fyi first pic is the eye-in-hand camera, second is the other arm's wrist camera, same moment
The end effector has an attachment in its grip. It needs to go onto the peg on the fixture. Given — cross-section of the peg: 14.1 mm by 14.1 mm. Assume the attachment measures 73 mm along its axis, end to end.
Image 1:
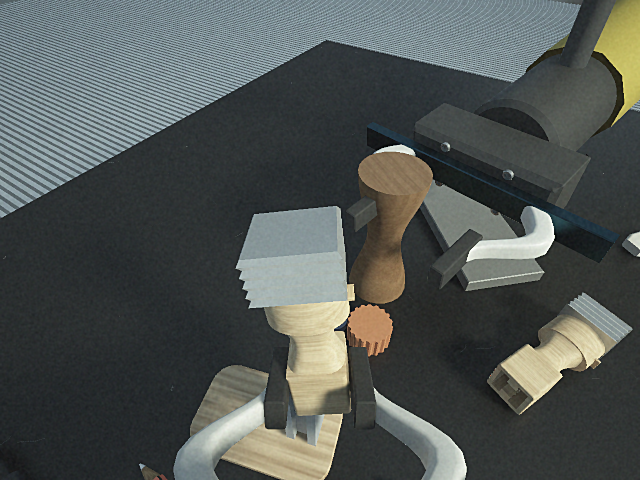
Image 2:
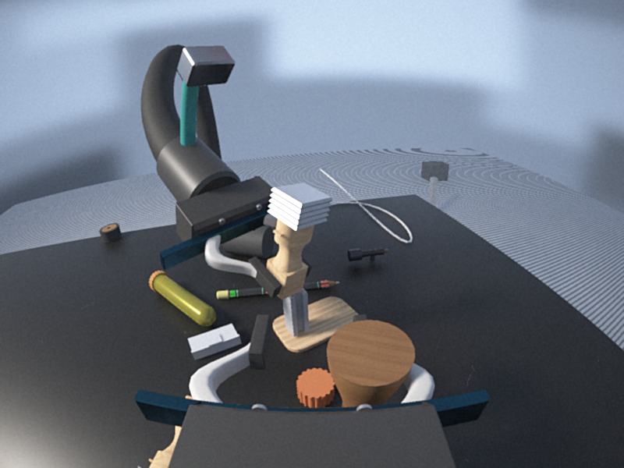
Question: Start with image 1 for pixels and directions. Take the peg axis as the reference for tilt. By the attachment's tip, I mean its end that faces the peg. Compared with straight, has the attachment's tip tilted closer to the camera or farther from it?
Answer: Closer to the camera.
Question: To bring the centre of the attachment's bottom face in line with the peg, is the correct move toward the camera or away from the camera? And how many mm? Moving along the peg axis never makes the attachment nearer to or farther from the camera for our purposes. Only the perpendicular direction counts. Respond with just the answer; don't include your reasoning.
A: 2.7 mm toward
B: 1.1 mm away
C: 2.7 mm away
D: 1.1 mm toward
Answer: C
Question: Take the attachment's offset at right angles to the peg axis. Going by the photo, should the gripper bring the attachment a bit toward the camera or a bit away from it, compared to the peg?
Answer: A bit away from the camera, 2.7 mm.
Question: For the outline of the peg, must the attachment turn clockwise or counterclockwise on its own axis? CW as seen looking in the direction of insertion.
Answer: clockwise
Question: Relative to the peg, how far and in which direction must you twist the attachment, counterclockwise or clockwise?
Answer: Twist it 16° clockwise.
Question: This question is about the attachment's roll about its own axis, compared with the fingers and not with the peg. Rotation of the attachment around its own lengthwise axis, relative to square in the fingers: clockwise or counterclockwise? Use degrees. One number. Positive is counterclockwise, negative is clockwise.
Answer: -1
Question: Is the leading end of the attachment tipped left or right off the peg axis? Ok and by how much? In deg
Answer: right, 7°
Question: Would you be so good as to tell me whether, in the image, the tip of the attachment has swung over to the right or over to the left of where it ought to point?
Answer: It has swung 7° over to the right.
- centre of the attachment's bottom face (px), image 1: (323, 390)
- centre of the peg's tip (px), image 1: (303, 390)
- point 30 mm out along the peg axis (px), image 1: (300, 353)
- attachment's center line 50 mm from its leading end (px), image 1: (303, 292)
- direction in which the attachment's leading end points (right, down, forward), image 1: [0.13, 0.82, 0.55]
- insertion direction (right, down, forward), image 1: [0.00, 0.70, 0.72]
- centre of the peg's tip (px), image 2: (294, 289)
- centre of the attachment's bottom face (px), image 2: (283, 286)
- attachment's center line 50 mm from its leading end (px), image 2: (295, 225)
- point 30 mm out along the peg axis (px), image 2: (291, 254)
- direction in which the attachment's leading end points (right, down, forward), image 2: [-0.21, 0.85, 0.48]
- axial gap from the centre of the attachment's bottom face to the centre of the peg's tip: 5.6 mm
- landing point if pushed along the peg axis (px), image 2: (283, 293)
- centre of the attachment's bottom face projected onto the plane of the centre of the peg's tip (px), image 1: (323, 396)
